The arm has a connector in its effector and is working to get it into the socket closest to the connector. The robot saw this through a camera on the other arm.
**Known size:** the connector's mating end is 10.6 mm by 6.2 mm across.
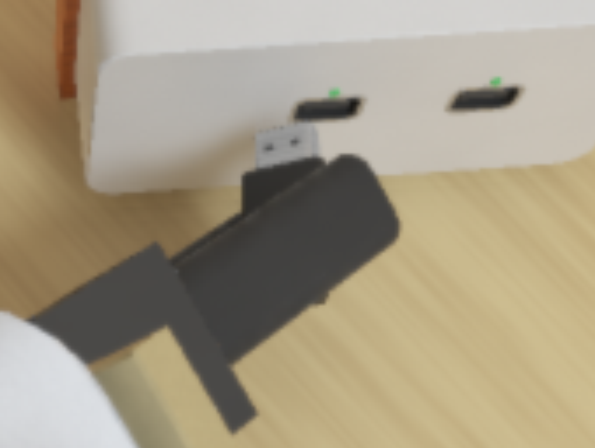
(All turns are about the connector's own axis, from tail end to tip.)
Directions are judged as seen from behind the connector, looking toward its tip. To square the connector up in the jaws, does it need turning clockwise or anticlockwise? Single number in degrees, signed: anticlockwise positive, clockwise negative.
30
